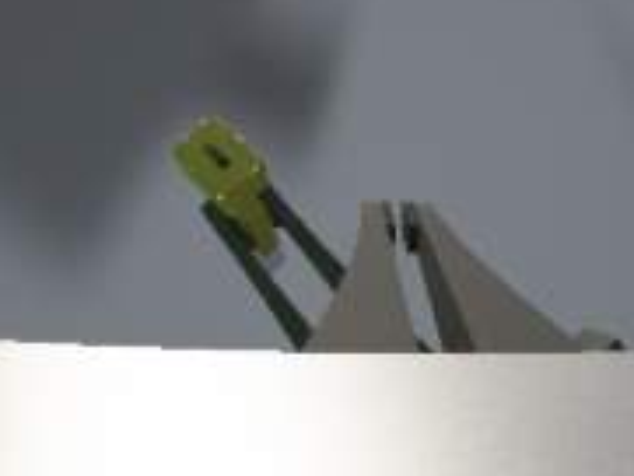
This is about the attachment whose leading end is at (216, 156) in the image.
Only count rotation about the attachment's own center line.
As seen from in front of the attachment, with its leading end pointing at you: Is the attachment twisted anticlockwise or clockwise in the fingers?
Anticlockwise
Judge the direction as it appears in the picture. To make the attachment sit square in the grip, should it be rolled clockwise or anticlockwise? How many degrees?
Clockwise, 6°
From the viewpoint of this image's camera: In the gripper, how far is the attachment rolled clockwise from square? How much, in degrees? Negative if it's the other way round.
-6
